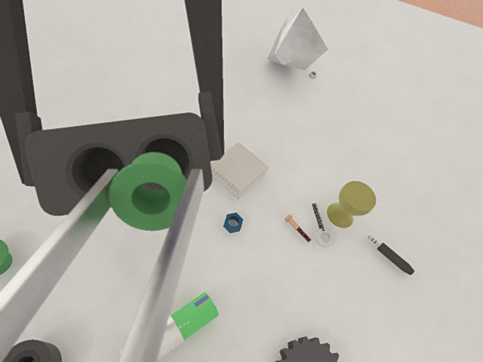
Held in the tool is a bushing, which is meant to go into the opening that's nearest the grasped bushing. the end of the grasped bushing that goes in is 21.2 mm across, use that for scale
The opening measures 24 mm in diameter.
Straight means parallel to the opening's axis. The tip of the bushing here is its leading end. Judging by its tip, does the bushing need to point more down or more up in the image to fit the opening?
down
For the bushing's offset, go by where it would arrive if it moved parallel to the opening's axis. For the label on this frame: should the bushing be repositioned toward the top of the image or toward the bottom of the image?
Top
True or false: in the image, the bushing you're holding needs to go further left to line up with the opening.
False
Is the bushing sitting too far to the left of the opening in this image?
Yes
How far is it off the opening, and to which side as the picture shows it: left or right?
2 mm to the left
